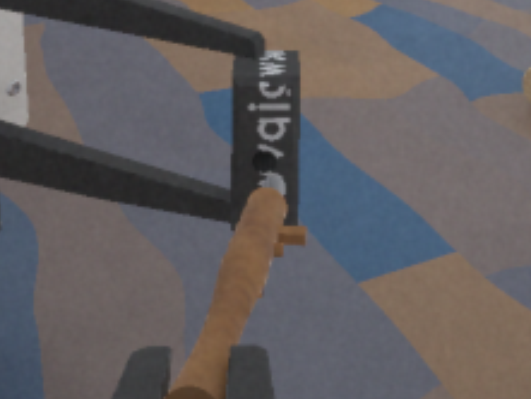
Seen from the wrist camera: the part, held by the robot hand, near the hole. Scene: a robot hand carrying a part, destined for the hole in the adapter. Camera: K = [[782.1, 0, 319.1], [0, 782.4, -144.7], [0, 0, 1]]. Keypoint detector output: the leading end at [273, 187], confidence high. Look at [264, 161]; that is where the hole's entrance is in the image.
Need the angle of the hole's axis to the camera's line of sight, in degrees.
29

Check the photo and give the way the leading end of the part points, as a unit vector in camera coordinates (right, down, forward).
[0.07, 0.07, 1.00]

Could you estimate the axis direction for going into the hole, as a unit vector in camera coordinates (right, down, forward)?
[-0.06, -0.14, 0.99]

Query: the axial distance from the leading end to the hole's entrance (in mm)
5.6

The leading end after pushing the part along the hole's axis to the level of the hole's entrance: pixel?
[273, 173]

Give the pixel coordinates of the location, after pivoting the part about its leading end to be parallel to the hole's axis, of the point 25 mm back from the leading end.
[273, 263]

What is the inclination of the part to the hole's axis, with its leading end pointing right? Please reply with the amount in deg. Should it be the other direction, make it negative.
7

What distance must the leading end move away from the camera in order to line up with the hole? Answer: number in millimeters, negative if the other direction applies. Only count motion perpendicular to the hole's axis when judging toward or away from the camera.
-2.9

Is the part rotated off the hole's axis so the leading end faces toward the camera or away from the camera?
away

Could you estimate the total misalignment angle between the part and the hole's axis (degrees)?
14
